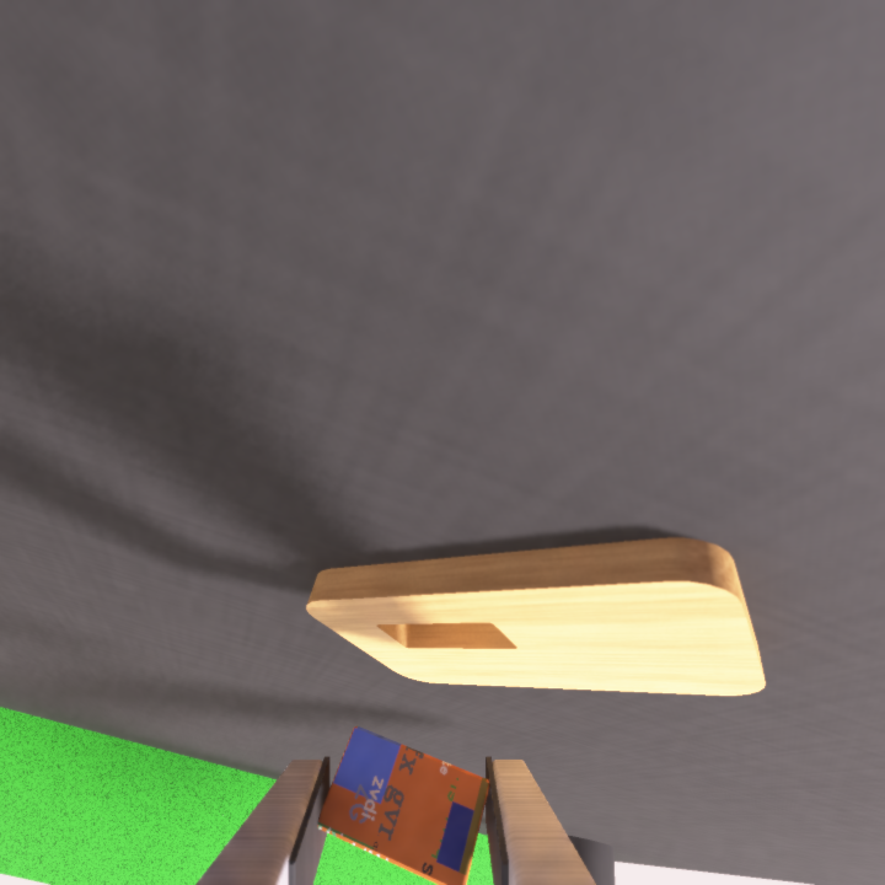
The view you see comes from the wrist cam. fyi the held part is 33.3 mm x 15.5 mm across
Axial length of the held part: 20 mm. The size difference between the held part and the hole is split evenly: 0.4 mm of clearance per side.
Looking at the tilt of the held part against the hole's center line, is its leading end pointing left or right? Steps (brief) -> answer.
Leading end at (422, 755)
20 mm back along its center line: (390, 857)
If it were straight, that would be at (403, 862)
The difference has a component of 13.7 px left
At about 4.65 px/mm, that's 13.7 / 4.65 = 2.9 mm
Its rear end leans asin(2.9 / 20) = 8° that way, so its leading end points right
Answer: right

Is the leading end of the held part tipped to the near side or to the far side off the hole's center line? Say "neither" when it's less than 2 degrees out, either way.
near side

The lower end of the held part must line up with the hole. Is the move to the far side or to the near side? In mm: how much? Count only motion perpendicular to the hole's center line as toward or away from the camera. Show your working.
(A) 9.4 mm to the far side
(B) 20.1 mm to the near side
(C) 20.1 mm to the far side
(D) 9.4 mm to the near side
Leading end at (422, 755), hole at (444, 636)
Gap along the axis ≈ 25.4 mm
Pushed straight in, it lands at (441, 647)
Its miss has a component of 11.8 px to the far side
Scale that way ≈ 1.26 px/mm
Offset = 11.8 / 1.26 = 9.4 mm
Answer: D

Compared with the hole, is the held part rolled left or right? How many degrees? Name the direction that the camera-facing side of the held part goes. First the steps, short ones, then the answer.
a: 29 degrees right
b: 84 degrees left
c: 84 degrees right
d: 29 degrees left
Across its leading end, its midline runs from (361, 730) to (486, 782)
Matched to the hole, that would run from (372, 738) to (479, 775)
So it's rolled about 29° right
Answer: a

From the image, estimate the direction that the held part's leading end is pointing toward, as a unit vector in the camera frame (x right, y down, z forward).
[0.33, -0.75, 0.58]
